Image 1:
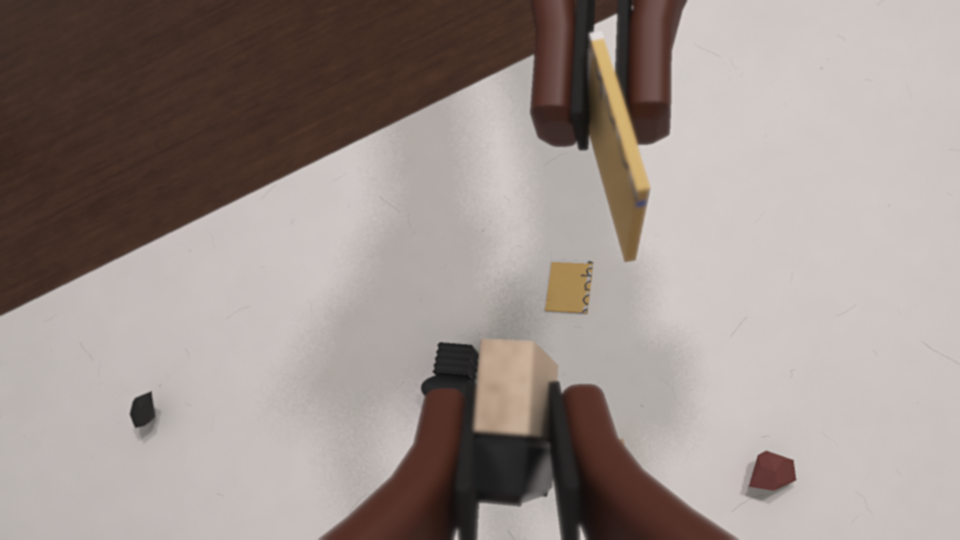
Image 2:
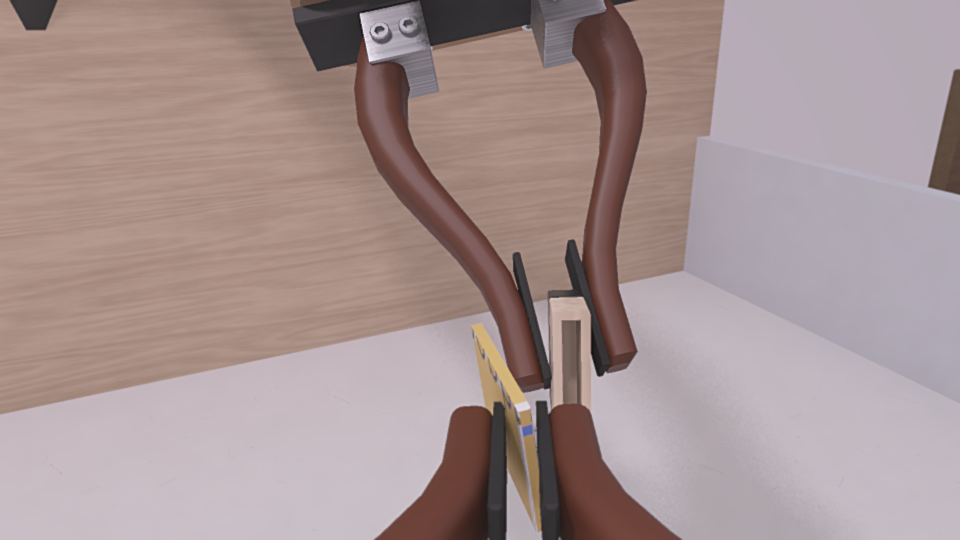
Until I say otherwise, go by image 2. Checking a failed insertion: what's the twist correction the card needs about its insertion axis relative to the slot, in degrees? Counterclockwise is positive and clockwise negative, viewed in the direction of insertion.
-8°
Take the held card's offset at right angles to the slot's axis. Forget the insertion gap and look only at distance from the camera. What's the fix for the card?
Move it away from the camera.
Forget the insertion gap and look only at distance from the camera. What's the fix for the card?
Move it away from the camera.
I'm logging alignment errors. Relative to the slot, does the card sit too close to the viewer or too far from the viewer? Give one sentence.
It sits too close to the viewer.
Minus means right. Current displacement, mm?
18.4 mm
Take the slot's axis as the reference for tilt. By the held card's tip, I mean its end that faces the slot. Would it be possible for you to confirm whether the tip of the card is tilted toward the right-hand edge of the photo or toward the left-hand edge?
It is tilted toward the left-hand edge.
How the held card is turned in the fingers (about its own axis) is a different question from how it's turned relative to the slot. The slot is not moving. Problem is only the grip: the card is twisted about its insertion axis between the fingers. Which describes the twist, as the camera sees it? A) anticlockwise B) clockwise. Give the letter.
A
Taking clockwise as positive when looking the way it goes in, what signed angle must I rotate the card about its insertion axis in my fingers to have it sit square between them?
6°
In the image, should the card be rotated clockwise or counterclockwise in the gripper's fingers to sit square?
clockwise
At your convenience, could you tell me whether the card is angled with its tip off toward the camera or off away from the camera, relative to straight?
Toward
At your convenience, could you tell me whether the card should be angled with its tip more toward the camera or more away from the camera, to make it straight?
Away
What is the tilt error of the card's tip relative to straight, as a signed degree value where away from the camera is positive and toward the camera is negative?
-11°
